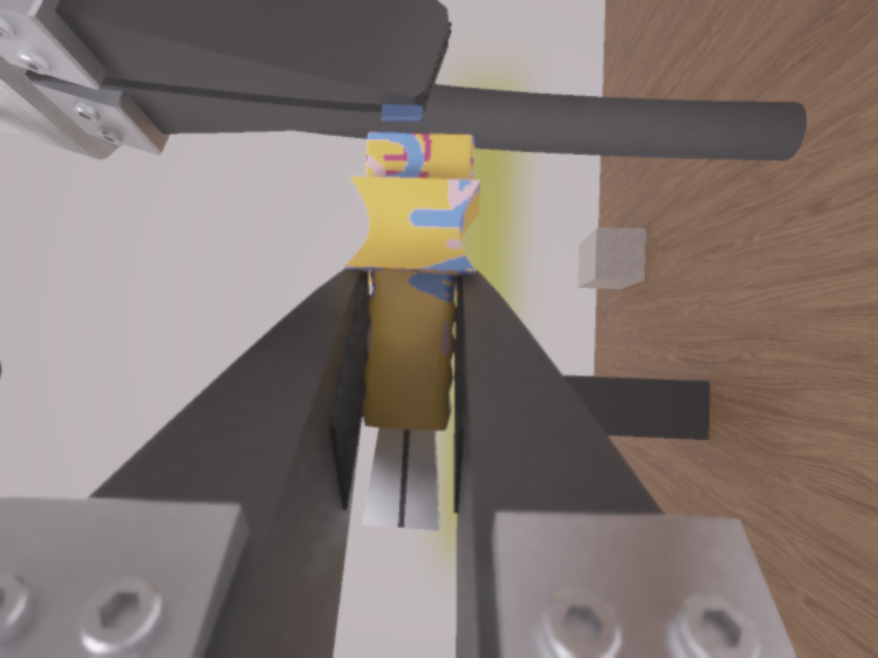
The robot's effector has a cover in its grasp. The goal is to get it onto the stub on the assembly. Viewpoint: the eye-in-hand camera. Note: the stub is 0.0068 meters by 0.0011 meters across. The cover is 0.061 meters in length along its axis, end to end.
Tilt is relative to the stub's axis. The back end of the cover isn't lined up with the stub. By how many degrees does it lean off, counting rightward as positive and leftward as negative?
-2°

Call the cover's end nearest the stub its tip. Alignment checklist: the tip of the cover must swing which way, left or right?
left

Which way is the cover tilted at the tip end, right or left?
Right

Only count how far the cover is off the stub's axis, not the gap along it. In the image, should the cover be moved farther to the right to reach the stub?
No

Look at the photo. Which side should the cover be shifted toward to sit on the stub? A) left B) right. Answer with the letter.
A

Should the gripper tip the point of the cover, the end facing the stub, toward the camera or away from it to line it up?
Away from it

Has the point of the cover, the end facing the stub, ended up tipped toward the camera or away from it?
Toward the camera

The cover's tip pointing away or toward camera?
toward

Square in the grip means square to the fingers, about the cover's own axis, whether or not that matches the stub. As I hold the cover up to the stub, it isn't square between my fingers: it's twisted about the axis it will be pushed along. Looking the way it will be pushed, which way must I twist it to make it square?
Clockwise

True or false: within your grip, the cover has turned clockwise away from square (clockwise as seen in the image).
False

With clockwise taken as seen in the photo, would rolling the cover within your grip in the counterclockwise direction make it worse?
Yes

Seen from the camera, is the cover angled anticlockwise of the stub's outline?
Yes

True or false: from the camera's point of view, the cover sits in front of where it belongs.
True
